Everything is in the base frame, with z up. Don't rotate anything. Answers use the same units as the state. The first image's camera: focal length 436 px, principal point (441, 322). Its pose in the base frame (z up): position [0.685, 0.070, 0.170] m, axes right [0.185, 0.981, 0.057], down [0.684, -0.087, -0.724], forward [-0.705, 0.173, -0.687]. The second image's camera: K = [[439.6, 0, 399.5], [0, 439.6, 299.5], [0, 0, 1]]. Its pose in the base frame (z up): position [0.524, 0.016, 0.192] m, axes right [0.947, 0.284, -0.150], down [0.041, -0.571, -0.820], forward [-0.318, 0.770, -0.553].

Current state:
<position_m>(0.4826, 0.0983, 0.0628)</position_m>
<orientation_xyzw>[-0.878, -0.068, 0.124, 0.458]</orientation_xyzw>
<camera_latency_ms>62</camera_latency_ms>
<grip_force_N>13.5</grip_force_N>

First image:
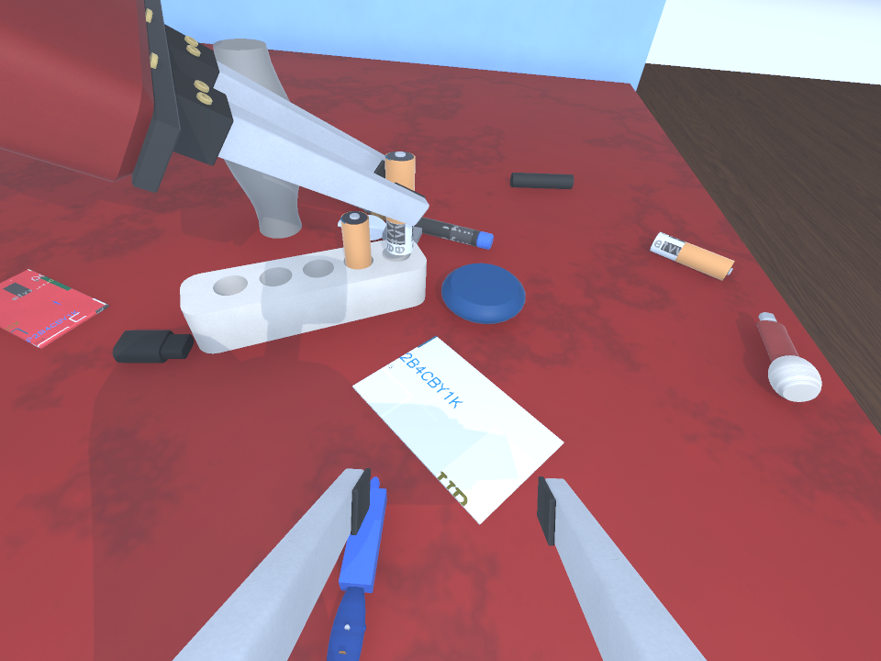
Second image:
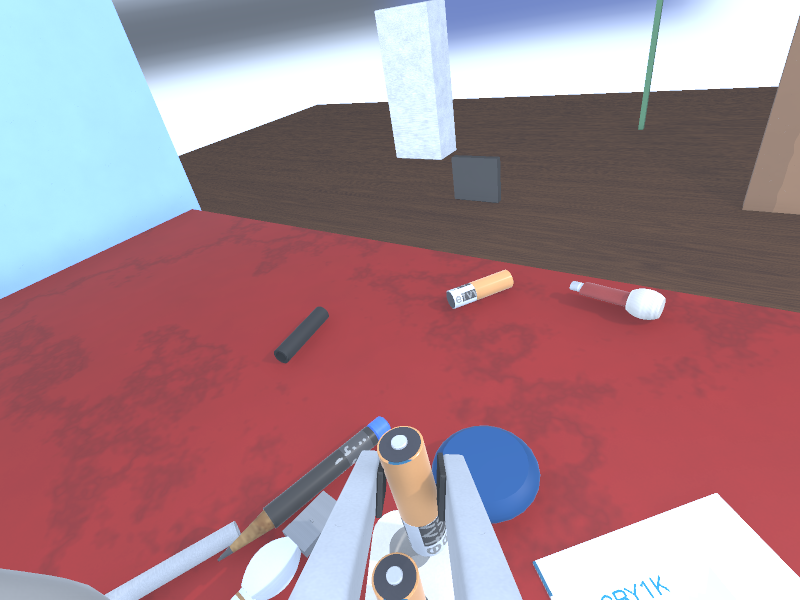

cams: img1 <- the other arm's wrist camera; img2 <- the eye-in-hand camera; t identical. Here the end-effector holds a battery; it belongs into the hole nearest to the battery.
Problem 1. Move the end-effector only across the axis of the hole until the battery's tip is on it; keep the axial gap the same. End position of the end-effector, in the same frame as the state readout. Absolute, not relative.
(0.4749, 0.0971, 0.0628)
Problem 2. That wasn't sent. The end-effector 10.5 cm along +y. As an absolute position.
(0.4826, 0.2033, 0.0628)
